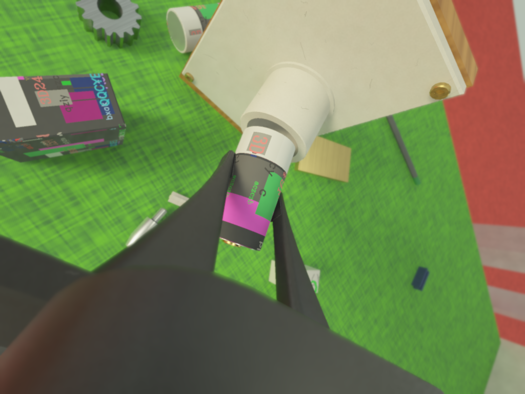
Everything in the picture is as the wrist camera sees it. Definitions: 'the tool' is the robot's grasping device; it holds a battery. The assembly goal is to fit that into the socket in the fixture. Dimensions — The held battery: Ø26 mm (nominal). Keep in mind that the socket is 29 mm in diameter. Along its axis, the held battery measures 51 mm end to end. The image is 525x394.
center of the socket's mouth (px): (271, 139)
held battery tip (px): (269, 141)
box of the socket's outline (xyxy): [247, 118, 298, 158]
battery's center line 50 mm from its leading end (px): (232, 241)
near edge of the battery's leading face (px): (276, 130)
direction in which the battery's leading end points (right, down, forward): [0.33, -0.92, 0.20]
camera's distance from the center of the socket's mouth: 12.3 cm
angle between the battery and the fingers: 45°
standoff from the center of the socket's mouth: 4 mm
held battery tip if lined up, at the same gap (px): (268, 145)
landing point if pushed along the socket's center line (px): (273, 134)
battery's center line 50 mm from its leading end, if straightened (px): (213, 232)
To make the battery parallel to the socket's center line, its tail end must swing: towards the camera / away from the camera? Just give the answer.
towards
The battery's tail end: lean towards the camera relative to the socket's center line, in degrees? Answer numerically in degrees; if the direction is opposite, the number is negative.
-5
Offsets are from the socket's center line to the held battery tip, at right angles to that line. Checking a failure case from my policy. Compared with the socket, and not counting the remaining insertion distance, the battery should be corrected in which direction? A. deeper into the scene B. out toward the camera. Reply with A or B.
A
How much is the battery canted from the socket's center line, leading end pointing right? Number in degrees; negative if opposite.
-10
